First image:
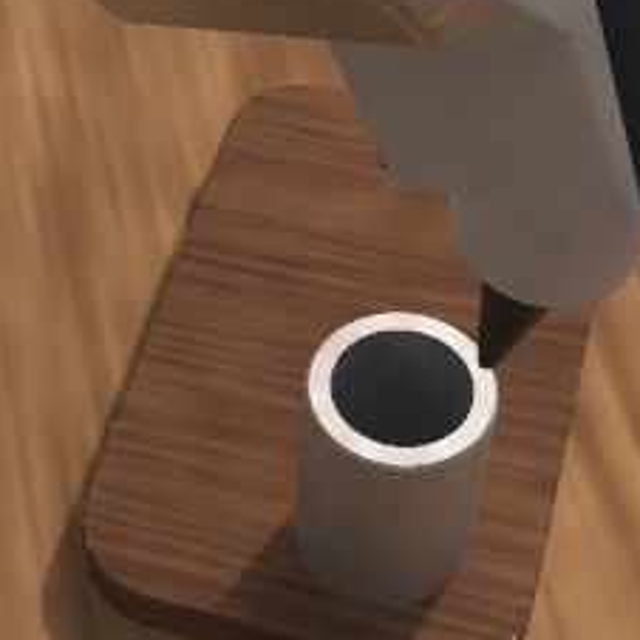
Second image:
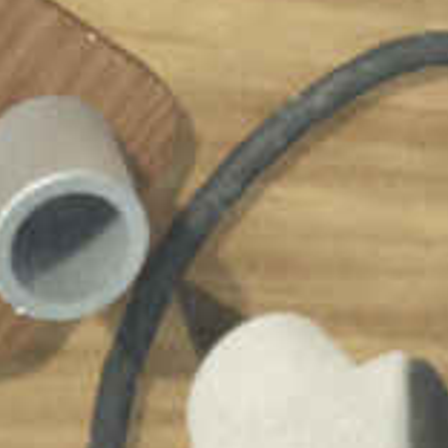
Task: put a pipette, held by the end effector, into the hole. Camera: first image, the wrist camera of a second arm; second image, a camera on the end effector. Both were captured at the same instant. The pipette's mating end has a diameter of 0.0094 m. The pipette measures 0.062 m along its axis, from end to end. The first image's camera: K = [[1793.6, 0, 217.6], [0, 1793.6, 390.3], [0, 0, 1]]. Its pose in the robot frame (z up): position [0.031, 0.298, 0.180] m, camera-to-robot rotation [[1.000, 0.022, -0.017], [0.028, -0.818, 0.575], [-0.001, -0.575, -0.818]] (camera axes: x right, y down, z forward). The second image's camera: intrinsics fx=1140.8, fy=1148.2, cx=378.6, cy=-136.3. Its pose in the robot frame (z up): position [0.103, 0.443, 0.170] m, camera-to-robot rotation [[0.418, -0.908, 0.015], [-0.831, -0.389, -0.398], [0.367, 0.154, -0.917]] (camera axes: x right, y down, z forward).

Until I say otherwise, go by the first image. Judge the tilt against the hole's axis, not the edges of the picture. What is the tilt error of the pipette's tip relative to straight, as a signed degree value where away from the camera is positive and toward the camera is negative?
+7°

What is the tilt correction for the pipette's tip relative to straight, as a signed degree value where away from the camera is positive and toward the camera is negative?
-7°

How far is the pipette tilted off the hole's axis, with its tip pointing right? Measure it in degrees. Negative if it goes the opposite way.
-6

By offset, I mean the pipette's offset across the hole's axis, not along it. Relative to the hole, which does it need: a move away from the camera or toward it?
away

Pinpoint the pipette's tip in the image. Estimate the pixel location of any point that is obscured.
[487, 360]

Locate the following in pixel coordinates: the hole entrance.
[402, 387]

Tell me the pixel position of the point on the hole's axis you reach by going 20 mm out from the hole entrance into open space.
[420, 258]

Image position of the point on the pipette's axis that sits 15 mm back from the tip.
[524, 274]

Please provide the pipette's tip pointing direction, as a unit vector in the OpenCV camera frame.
[-0.07, 0.46, 0.89]

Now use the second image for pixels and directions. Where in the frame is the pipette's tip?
[178, 283]

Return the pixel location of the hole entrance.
[70, 247]

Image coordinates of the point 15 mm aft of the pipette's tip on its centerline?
[231, 350]

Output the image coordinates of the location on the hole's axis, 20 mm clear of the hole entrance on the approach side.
[93, 334]

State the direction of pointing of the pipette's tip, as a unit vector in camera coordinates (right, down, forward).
[-0.51, -0.14, 0.85]

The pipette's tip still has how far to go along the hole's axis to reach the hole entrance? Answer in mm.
16.0 mm

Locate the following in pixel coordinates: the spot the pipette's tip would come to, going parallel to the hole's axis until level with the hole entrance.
[152, 220]

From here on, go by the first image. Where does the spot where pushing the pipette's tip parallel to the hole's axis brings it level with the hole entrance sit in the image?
[467, 458]
